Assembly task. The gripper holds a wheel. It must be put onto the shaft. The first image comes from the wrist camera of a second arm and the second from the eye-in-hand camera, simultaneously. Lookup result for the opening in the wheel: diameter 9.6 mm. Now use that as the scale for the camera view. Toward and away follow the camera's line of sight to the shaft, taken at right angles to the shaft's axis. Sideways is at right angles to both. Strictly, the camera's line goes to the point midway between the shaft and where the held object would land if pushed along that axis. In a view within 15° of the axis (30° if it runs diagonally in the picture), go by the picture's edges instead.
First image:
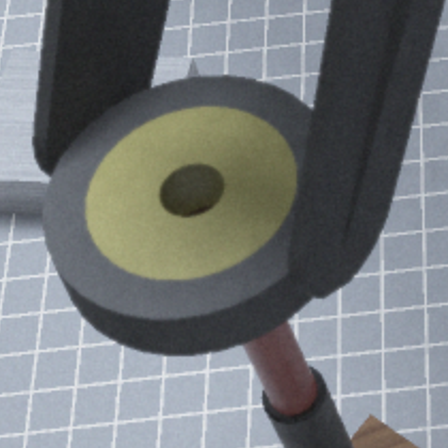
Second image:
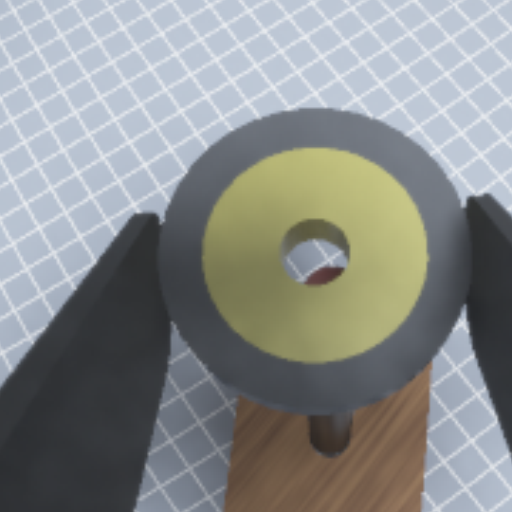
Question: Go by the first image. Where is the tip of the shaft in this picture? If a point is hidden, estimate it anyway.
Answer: (209, 216)
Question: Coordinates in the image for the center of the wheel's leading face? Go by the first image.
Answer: (206, 232)
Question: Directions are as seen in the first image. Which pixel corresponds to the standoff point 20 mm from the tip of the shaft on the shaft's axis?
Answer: (176, 145)
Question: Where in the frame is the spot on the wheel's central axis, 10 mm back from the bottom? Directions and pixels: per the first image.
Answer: (193, 194)
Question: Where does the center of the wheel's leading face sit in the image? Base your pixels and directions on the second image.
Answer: (315, 270)
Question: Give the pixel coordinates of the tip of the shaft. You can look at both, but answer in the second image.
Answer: (331, 293)
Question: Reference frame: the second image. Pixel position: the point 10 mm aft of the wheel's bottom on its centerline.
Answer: (315, 253)
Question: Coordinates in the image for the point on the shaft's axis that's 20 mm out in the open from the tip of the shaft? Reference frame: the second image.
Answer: (332, 249)
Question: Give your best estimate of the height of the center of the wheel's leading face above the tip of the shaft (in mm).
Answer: 1.6 mm
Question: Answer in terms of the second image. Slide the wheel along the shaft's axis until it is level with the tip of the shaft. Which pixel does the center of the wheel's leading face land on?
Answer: (316, 274)
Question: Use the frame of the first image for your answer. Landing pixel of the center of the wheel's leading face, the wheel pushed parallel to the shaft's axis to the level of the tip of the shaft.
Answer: (209, 237)
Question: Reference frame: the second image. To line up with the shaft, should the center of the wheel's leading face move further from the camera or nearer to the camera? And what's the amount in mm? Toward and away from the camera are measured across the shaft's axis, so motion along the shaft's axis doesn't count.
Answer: nearer, 3.0 mm
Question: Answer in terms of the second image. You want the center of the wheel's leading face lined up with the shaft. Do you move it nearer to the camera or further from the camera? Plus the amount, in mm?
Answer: nearer, 3.0 mm
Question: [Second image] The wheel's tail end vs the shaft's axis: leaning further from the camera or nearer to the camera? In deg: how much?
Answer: nearer, 4°
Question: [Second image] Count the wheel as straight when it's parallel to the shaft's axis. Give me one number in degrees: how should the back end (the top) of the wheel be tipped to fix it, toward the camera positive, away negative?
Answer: -4°
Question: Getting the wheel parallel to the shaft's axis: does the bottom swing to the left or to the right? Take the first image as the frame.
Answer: right
